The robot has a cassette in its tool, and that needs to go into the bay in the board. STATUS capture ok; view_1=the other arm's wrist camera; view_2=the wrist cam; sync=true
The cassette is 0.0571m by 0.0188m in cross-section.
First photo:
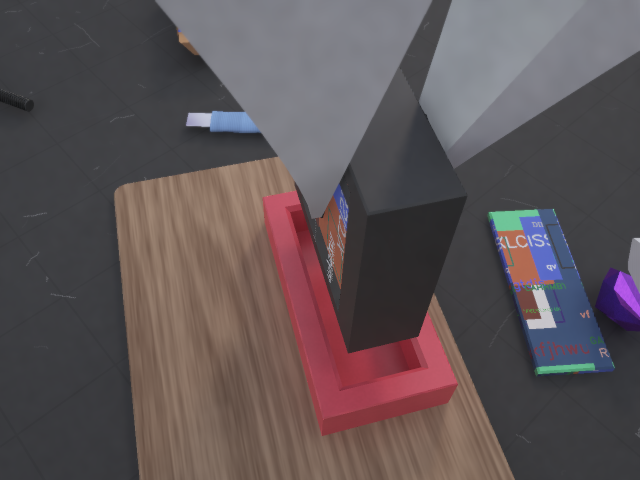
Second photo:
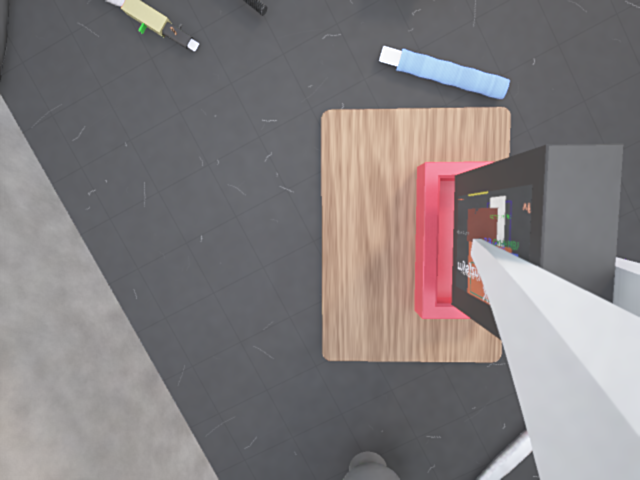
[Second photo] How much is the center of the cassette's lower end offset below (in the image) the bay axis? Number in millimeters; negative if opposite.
-1
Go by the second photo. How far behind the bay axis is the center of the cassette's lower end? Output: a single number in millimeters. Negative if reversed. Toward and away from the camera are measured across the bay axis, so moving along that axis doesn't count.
0
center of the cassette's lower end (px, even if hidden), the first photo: (351, 255)
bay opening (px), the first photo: (350, 280)
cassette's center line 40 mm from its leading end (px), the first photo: (362, 156)
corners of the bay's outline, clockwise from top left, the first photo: (289, 209), (356, 196), (422, 365), (342, 384)
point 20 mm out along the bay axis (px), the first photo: (355, 241)
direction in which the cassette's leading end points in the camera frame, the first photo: [-0.02, 0.58, 0.82]
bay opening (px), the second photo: (463, 241)
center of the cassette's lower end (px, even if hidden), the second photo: (474, 240)
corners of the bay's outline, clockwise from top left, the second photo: (441, 177), (489, 177), (484, 304), (438, 304)
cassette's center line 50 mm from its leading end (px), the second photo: (557, 254)
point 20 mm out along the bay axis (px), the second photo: (484, 245)
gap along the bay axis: 11 mm
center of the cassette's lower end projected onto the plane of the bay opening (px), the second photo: (462, 238)
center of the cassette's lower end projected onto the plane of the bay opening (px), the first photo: (348, 276)
